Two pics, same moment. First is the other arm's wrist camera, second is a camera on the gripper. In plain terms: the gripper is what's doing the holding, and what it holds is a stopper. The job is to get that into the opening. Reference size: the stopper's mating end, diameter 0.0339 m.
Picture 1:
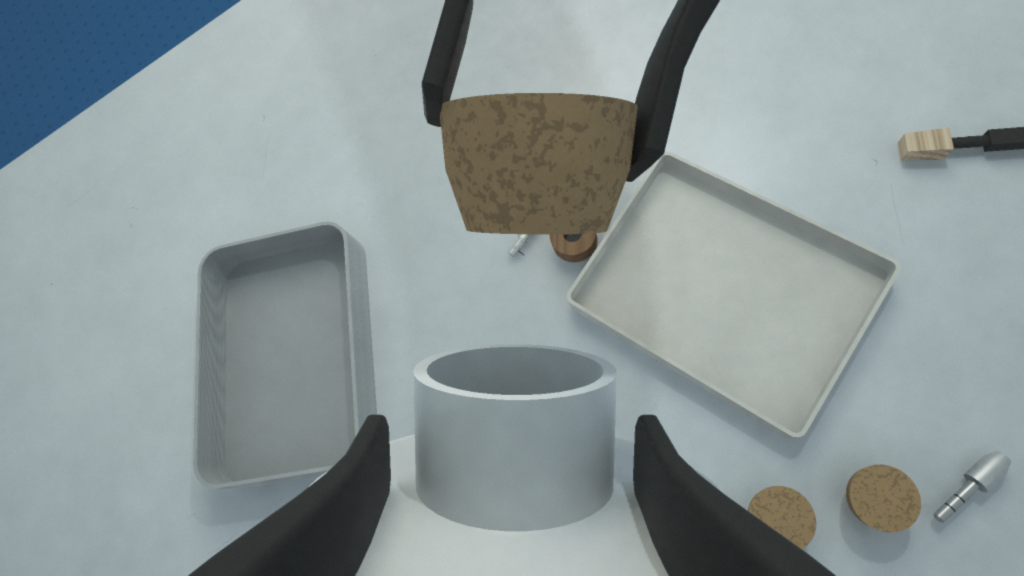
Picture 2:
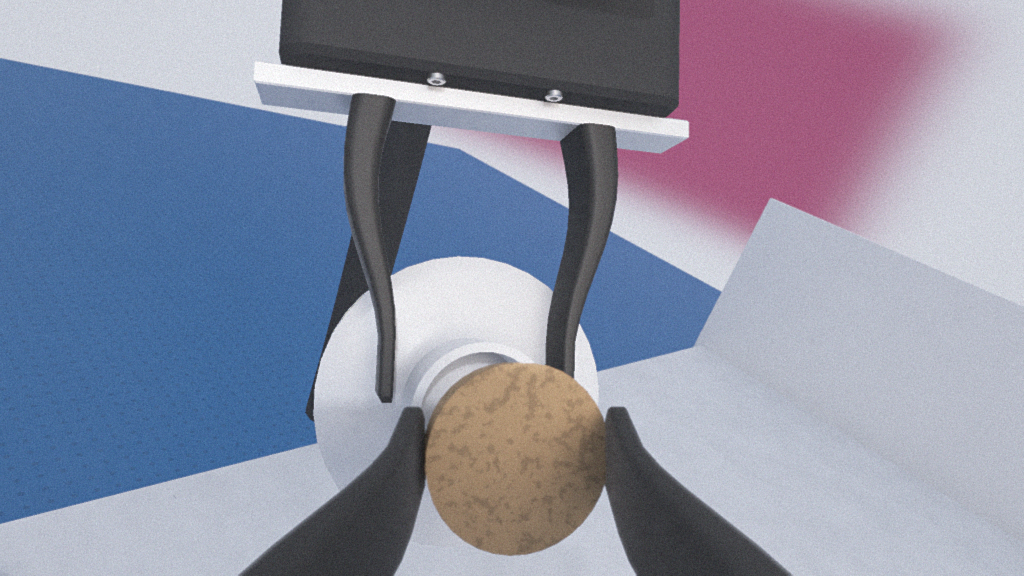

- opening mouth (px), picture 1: (515, 367)
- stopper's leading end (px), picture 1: (536, 230)
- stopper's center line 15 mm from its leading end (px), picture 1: (537, 148)
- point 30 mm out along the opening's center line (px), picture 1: (515, 213)
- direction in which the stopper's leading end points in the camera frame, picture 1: [0.00, 0.99, 0.14]
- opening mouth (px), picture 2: (484, 416)
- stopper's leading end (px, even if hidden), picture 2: (493, 434)
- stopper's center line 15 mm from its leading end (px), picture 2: (511, 449)
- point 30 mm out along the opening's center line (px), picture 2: (514, 440)
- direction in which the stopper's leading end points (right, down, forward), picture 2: [-0.26, 0.02, 0.97]
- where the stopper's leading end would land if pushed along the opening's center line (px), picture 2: (470, 414)
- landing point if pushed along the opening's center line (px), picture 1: (535, 368)
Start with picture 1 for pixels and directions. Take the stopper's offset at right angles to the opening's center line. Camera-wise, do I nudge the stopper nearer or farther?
farther
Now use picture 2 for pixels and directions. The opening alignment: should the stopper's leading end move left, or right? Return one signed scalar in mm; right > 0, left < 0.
+3.9
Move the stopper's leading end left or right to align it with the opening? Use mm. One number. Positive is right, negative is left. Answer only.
+3.9
